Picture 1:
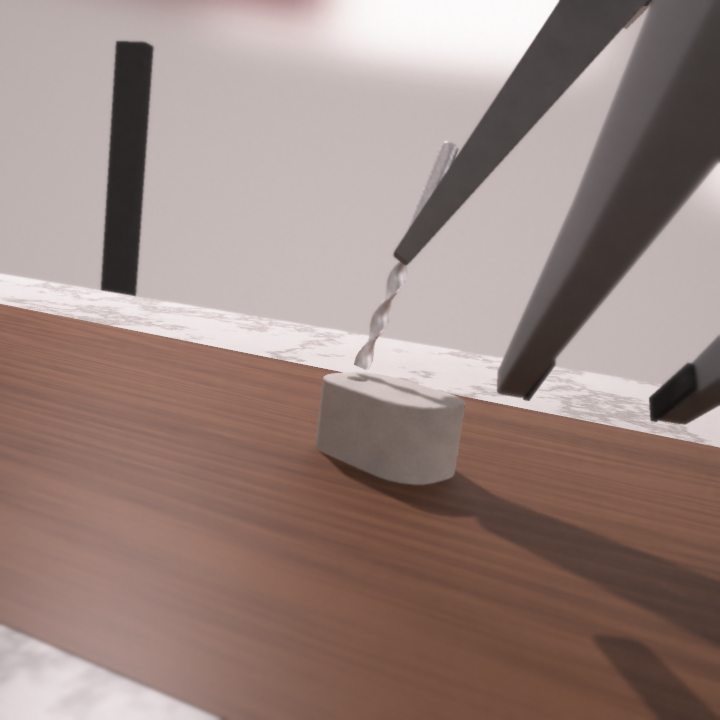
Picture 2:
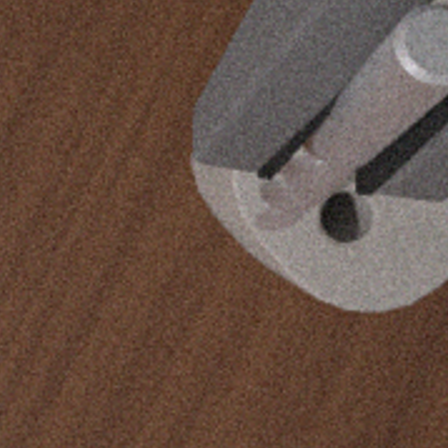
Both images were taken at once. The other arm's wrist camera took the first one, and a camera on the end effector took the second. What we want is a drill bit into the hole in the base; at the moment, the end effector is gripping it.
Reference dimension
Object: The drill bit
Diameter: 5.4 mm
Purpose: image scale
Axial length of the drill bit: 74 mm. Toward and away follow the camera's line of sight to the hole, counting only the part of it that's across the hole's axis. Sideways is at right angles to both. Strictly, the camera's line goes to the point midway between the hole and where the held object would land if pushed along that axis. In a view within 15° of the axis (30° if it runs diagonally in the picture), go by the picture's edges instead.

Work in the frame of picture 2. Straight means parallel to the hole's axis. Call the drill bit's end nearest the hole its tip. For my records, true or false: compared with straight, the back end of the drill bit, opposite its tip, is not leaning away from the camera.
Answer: True
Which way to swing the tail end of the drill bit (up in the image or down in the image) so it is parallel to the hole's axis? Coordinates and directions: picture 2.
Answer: Down
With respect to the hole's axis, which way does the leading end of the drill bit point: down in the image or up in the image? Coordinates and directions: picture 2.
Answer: Down
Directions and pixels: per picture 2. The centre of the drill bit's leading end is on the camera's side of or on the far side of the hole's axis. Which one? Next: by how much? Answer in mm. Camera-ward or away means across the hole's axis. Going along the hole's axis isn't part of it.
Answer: Camera's side, 8.2 mm
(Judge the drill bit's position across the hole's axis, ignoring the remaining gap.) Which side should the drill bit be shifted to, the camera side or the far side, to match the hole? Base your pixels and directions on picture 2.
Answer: The far side, 8.2 mm.
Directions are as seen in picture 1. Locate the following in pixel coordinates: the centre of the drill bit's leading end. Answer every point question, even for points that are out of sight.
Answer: x=360, y=367
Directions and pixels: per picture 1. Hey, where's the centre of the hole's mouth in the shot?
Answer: x=357, y=378
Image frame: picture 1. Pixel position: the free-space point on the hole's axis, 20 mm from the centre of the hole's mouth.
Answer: x=366, y=312
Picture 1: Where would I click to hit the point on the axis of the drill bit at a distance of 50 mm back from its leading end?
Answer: x=421, y=217
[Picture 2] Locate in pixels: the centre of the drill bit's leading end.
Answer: x=274, y=208
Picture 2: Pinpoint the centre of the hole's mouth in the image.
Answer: x=347, y=217
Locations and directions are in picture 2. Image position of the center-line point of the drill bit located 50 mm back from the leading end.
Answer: x=366, y=116
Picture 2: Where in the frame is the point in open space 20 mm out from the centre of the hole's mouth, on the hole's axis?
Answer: x=412, y=244
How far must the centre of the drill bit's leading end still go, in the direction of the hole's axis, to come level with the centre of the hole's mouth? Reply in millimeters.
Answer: 2.0 mm
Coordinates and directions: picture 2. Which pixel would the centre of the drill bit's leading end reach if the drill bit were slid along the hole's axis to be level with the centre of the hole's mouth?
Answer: x=269, y=205
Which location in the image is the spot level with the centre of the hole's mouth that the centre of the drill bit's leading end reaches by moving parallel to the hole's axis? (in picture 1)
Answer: x=360, y=374
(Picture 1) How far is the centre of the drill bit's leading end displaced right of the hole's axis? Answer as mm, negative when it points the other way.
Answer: 0.5
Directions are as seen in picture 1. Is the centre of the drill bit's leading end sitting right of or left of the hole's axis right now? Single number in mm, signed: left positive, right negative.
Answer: -0.5
